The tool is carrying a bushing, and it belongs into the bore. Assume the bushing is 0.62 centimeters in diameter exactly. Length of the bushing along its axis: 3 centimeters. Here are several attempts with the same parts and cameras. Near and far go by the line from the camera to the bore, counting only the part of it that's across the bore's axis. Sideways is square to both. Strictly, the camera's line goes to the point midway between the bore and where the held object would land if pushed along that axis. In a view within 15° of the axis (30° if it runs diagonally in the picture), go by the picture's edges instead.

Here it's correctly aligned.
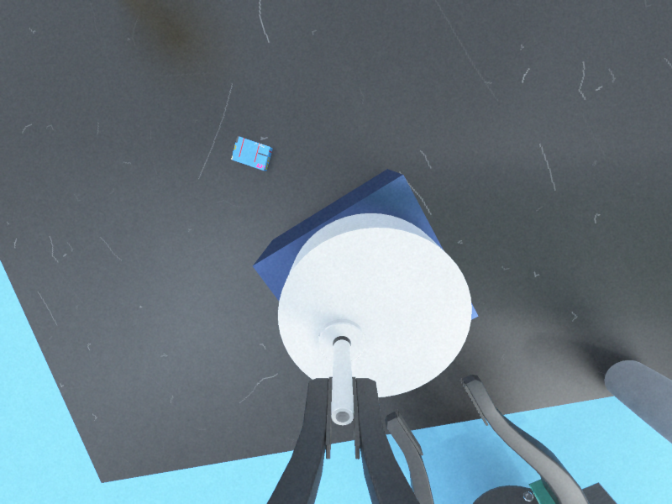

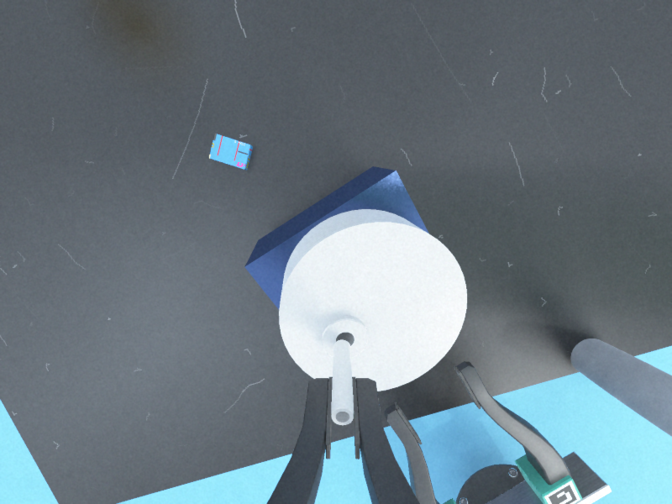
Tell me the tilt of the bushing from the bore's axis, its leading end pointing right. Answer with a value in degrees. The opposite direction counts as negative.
7
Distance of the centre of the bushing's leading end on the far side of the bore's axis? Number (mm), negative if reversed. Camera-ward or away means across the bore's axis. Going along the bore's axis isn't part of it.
1.3

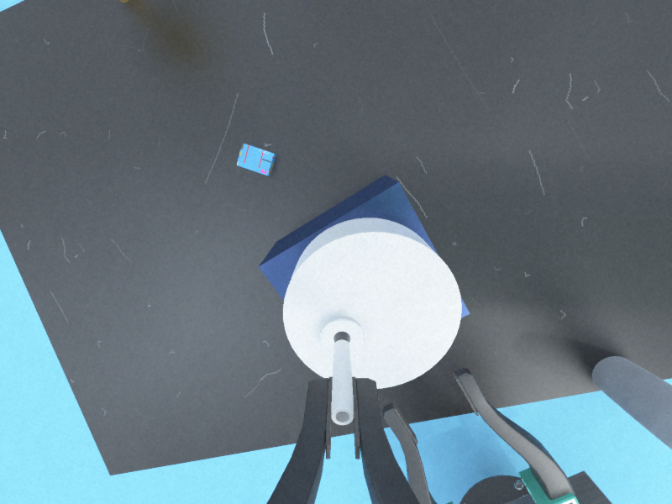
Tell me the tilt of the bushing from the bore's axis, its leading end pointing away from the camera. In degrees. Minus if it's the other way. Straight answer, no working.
0
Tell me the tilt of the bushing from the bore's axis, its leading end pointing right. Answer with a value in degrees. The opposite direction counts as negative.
0
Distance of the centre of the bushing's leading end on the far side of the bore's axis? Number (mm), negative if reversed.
-3.7

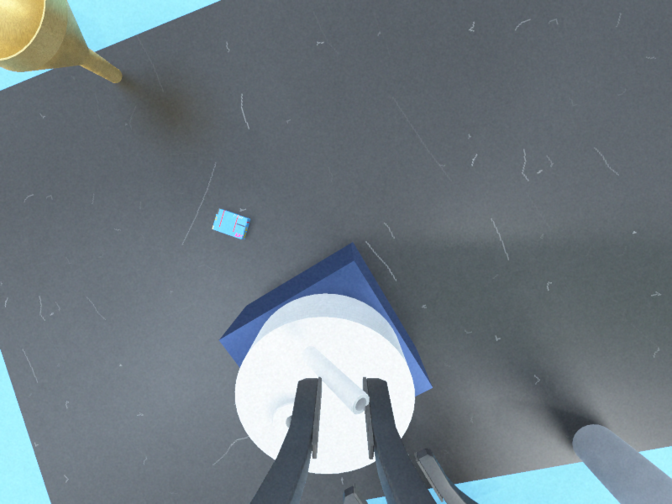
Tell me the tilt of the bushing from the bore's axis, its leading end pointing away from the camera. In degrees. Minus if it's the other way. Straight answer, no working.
7
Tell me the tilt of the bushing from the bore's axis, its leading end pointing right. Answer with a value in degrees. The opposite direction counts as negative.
-33
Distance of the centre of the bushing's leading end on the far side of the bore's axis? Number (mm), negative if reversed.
-32.7

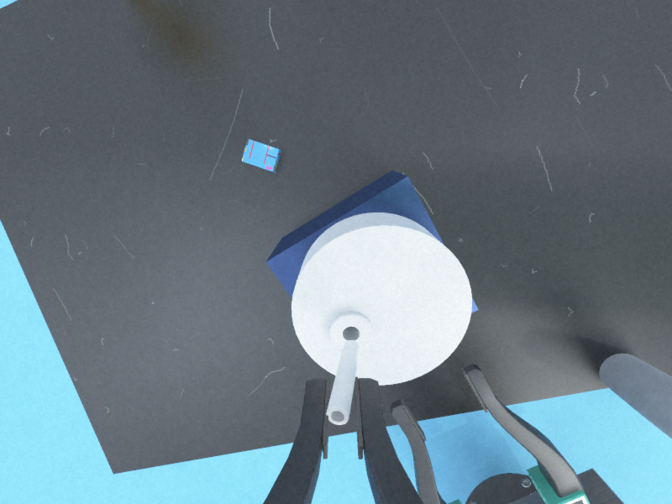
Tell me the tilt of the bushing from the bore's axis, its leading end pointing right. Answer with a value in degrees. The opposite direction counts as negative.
9
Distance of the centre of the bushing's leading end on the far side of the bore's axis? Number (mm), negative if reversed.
-1.3

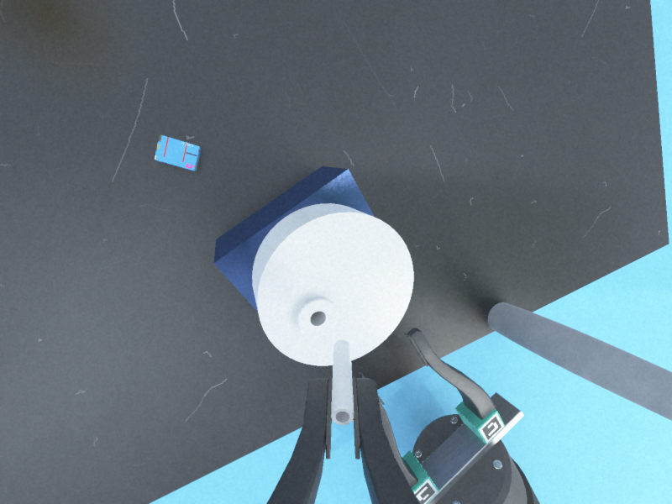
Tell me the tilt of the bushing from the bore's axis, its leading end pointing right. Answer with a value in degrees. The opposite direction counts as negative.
19
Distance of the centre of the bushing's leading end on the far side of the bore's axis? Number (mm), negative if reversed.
2.8

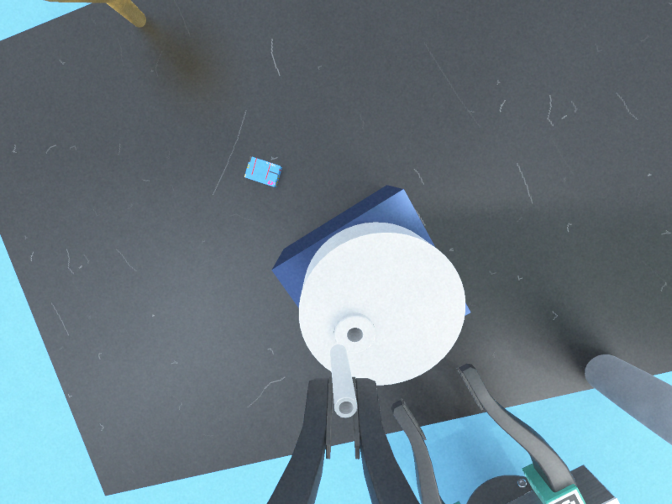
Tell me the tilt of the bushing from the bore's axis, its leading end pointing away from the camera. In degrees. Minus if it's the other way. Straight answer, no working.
6
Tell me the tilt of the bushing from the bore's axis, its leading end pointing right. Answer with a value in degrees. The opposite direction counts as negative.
-3
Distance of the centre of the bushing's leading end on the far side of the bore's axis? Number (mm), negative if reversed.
-3.5
